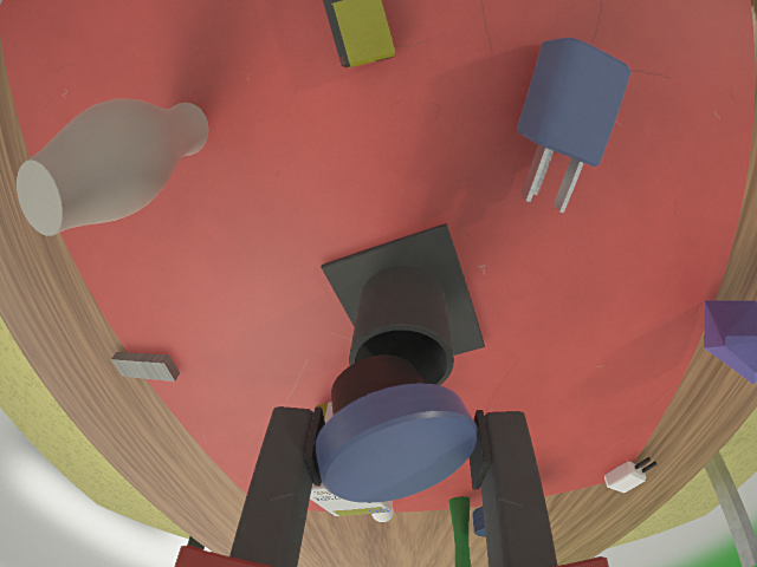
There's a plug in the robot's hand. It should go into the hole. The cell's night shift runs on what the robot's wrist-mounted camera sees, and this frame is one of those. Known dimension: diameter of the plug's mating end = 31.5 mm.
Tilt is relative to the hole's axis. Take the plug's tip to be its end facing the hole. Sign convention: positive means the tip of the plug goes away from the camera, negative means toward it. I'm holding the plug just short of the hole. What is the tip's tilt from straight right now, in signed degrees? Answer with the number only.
1.9
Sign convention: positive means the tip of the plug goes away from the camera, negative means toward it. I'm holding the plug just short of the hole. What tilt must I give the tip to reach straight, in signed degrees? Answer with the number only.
-1.9
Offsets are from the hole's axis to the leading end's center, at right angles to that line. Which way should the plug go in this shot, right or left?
It should go right.
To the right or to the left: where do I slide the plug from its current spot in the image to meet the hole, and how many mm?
To the right, 8 mm
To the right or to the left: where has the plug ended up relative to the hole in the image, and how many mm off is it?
To the left, 8 mm
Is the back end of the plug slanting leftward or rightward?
It slants rightward.
